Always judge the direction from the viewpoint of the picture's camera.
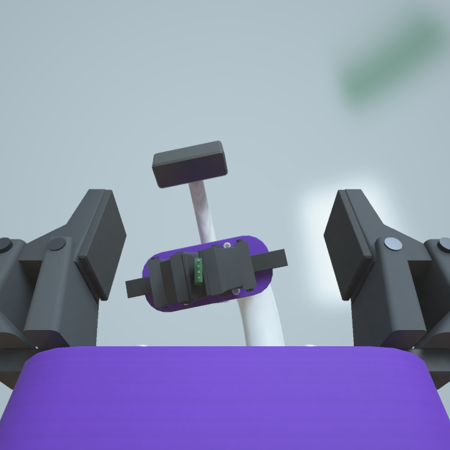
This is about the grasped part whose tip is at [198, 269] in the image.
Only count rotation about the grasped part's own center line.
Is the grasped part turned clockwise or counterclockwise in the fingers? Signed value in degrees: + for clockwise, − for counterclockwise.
+8.9
